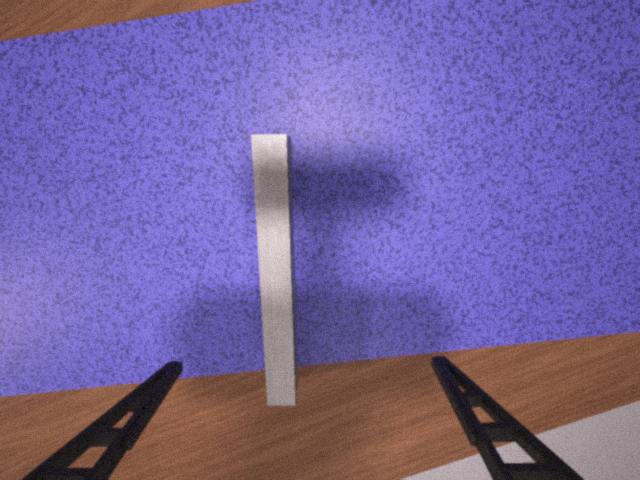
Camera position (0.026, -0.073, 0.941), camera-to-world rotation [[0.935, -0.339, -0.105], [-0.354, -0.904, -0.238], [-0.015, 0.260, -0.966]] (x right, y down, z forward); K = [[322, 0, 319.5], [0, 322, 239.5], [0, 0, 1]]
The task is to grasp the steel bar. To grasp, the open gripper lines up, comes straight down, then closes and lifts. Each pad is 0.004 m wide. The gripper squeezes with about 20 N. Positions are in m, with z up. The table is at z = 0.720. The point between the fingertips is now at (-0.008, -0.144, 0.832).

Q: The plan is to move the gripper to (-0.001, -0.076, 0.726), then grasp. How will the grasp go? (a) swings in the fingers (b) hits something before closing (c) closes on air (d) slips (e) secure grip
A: a
